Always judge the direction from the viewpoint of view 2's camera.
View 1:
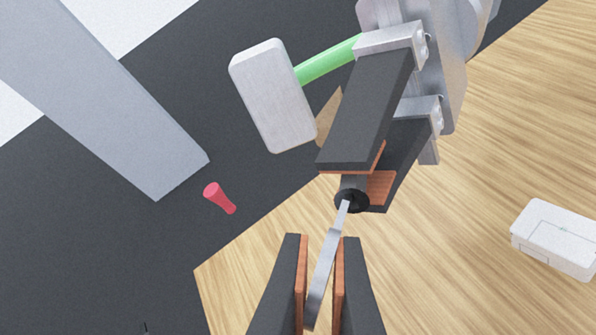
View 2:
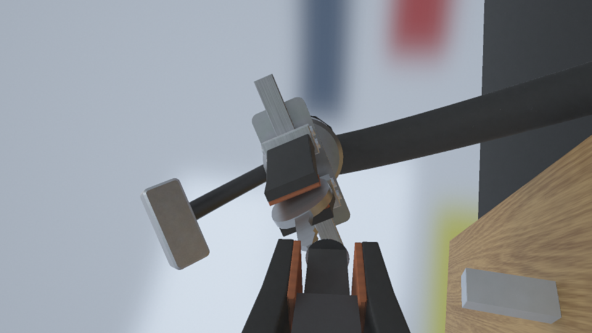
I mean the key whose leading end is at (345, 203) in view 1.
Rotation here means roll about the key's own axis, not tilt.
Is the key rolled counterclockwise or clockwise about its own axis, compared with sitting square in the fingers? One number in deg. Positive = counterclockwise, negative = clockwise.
7

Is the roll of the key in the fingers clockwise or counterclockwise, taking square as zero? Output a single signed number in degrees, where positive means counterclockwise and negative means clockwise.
7
